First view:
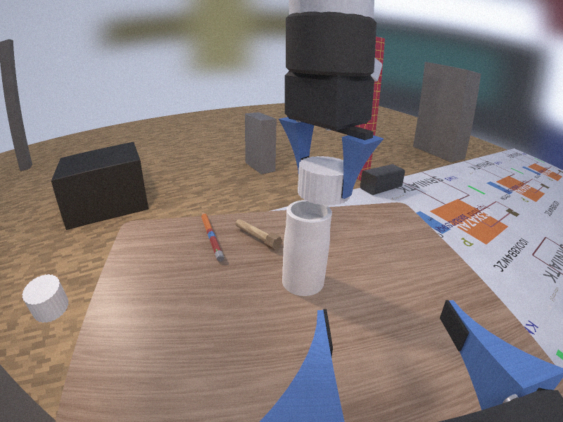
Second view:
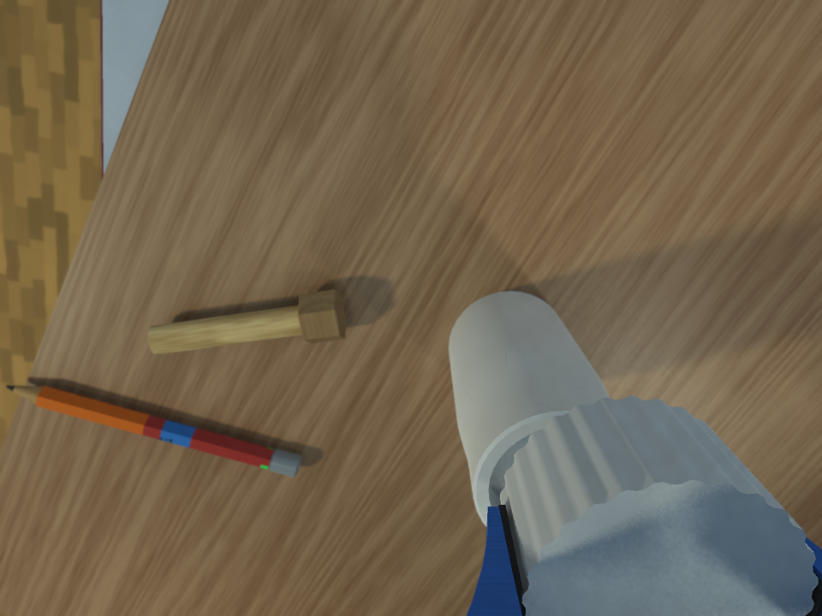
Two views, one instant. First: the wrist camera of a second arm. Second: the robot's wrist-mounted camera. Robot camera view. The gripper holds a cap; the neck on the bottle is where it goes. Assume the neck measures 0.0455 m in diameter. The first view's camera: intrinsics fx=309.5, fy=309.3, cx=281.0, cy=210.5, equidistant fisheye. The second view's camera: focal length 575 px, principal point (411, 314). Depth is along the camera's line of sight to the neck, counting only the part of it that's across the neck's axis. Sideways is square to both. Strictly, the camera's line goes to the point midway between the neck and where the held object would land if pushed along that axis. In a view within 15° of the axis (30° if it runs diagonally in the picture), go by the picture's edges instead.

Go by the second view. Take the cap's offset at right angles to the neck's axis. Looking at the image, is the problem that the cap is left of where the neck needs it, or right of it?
It's right of it.
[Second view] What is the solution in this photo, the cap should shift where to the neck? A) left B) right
A
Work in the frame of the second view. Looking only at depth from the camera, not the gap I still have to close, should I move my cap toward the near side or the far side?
Toward the far side.
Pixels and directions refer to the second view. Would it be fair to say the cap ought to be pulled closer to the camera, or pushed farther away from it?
pushed
